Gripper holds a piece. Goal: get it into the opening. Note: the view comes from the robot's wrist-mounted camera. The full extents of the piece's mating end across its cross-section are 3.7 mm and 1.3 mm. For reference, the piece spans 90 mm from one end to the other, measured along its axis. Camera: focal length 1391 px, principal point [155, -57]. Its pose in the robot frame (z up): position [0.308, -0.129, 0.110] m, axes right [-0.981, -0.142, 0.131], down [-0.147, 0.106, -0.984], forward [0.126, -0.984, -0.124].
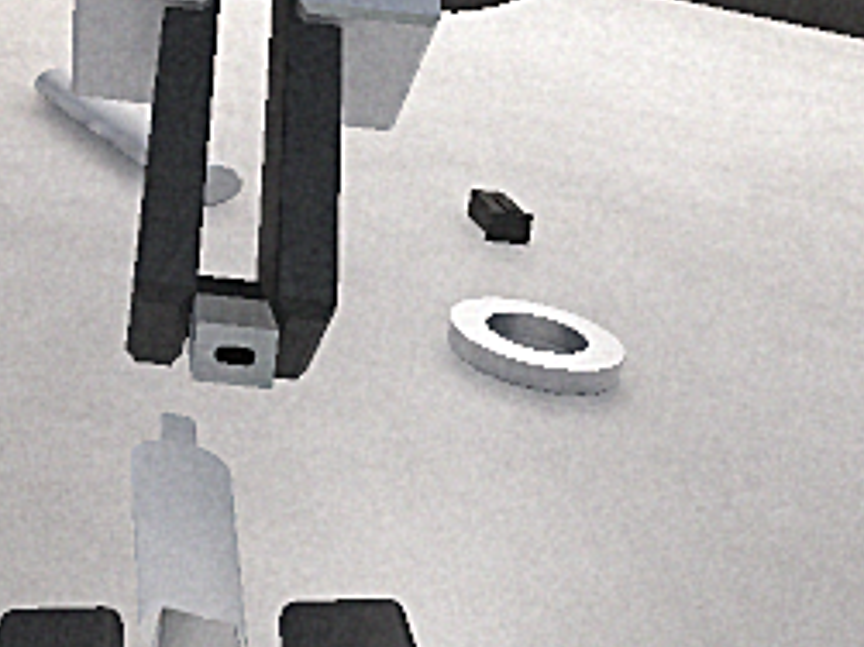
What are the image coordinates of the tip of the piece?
[177, 421]

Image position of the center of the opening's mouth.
[234, 355]

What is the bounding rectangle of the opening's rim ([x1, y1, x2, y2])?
[214, 345, 255, 366]

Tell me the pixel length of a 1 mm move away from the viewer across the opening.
10.1

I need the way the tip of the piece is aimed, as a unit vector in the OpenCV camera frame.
[-0.01, 0.03, 1.00]

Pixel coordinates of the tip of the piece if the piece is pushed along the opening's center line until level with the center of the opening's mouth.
[177, 420]

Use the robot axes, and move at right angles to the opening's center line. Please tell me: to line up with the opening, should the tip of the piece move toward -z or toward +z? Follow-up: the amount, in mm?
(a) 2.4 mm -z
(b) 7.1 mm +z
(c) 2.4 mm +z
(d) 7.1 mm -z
b

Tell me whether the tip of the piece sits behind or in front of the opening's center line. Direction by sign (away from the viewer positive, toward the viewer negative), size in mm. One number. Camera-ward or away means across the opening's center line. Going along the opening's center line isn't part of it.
5.6

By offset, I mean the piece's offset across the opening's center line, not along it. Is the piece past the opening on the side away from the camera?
Yes

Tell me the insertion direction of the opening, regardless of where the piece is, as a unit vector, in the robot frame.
[0.12, -0.98, -0.16]

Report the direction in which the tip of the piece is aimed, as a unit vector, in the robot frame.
[0.13, -0.98, -0.15]

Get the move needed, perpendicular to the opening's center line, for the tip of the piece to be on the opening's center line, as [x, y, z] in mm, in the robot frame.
[-4.7, -1.8, 7.1]

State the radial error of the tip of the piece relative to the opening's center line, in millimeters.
8.6
